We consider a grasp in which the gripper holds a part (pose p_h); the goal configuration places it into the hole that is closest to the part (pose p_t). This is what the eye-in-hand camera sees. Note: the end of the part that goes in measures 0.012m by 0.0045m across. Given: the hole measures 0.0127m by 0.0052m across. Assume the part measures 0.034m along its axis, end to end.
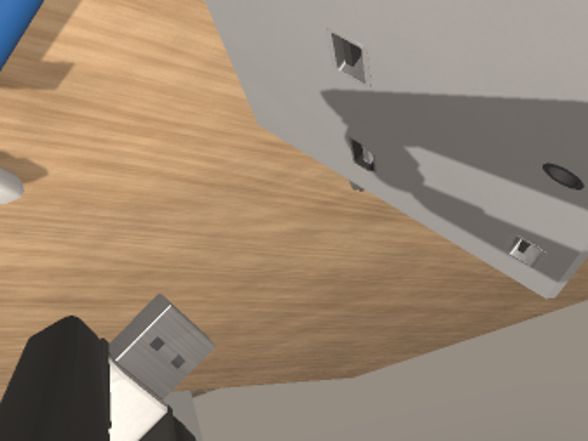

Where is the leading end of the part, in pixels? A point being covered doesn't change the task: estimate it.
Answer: (188, 319)
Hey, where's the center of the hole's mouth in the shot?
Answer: (349, 58)
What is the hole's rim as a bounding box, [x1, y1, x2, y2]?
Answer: [331, 31, 365, 84]
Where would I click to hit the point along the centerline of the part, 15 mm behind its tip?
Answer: (120, 388)
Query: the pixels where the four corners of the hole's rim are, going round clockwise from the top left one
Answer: (331, 31), (361, 48), (365, 84), (337, 68)
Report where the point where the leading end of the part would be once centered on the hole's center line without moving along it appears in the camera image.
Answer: (169, 306)
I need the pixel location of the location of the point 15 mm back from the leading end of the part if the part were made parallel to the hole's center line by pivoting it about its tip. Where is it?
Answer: (131, 398)
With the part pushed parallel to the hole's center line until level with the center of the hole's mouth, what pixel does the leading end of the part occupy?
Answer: (370, 70)
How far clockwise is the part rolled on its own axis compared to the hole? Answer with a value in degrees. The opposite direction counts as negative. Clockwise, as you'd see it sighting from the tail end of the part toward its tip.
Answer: -37
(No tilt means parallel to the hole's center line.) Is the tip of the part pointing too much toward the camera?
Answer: Yes
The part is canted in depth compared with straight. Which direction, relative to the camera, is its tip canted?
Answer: Toward the camera
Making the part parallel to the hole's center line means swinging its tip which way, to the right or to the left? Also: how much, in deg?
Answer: Left, 9°
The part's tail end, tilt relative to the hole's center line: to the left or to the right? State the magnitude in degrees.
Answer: Left, 9°
